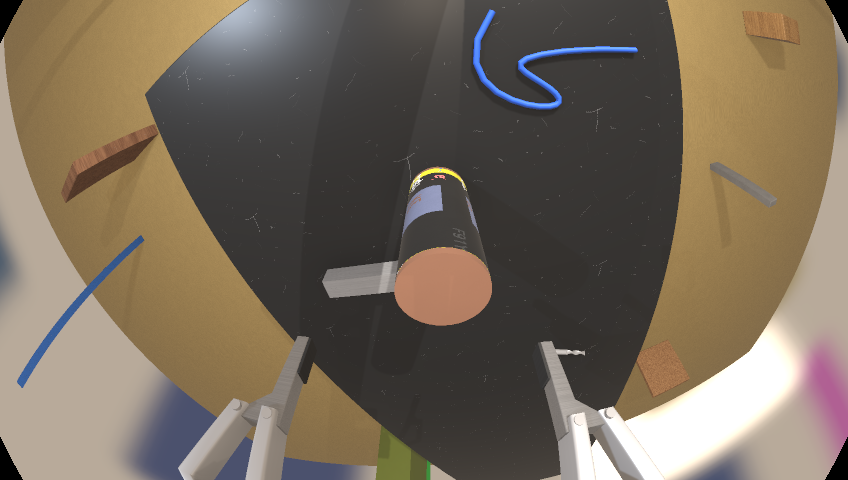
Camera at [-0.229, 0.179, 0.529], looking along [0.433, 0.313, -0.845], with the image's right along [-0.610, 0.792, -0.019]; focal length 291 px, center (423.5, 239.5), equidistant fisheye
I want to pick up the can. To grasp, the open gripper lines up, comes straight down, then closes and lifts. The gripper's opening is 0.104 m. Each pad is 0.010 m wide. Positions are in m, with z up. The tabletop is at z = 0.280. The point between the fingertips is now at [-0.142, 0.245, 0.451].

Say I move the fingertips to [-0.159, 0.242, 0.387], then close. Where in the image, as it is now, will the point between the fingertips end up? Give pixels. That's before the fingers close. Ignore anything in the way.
[440, 245]

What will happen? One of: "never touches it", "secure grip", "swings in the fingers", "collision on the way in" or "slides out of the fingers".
secure grip

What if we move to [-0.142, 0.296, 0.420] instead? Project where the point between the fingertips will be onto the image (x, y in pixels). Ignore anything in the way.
[491, 339]

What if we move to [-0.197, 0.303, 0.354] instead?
[536, 228]

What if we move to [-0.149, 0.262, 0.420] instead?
[458, 309]

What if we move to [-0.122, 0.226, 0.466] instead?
[361, 380]
